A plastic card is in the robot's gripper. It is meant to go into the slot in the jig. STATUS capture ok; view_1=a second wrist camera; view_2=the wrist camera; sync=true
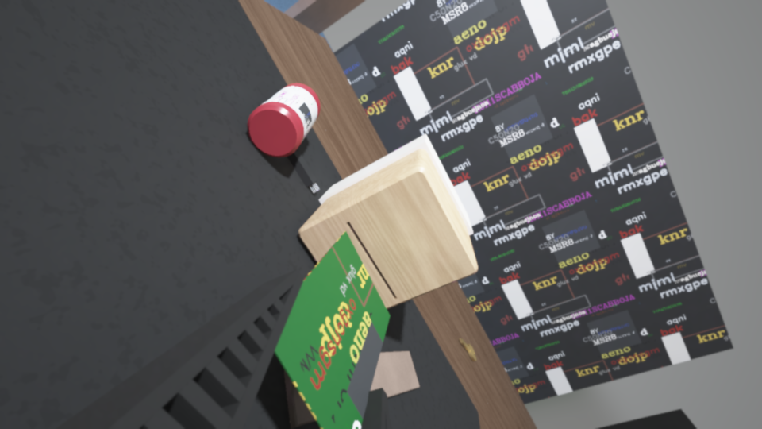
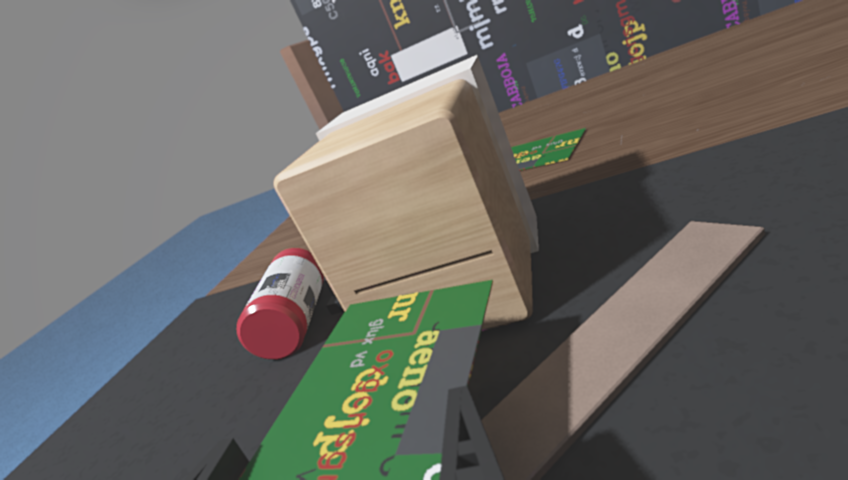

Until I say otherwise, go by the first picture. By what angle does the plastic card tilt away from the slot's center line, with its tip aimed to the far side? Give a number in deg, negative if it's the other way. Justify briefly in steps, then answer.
Tip at (368, 274)
50 mm back along its center line: (341, 330)
If it were straight, that would be at (347, 339)
The difference has a component of 6.2 px to the near side
At about 1.95 px/mm, that's 6.2 / 1.95 = 3.2 mm
Its rear end leans asin(3.2 / 50) = 4° that way, so its tip points to the far side
Answer: 4
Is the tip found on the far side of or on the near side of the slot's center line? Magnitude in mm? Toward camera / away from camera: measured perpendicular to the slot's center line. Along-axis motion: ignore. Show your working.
The first picture: tip at (368, 274), slot at (372, 262)
The second picture: tip at (417, 293), slot at (420, 273)
Let g be the gap along the axis, d the offset away from the first picture's camera, and s the offset to the right in the first picture
s ≈ -0.3 mm
In the first picture it looks 7.1 mm out along the axis: 0.51 g + 0.86 d = 7.1
In the second picture it looks 1.3 mm across the axis (right is positive): 0.99 d + 0.11 s = 1.3
Solving: g = 11.7 mm, d = 1.3 mm
Answer: 1.3 mm to the far side
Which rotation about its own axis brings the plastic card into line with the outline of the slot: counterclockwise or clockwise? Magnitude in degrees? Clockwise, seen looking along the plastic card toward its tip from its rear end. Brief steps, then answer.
Across its tip, its midline runs from (346, 233) to (388, 313)
Matched to the slot, that would run from (344, 234) to (390, 312)
So it's rolled about 3° clockwise
Answer: 3° counterclockwise
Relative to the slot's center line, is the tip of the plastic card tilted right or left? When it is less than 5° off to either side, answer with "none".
none
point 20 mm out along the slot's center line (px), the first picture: (366, 280)
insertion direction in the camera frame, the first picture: [0.13, -0.36, 0.93]
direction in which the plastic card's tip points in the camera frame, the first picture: [0.18, -0.28, 0.94]
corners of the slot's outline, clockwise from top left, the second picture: (354, 290), (490, 249), (493, 255), (356, 294)
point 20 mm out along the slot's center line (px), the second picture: (409, 304)
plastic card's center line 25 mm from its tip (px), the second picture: (395, 340)
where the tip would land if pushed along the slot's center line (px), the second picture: (423, 275)
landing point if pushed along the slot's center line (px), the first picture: (371, 263)
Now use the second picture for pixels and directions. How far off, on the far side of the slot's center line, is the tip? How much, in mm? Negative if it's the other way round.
0.4
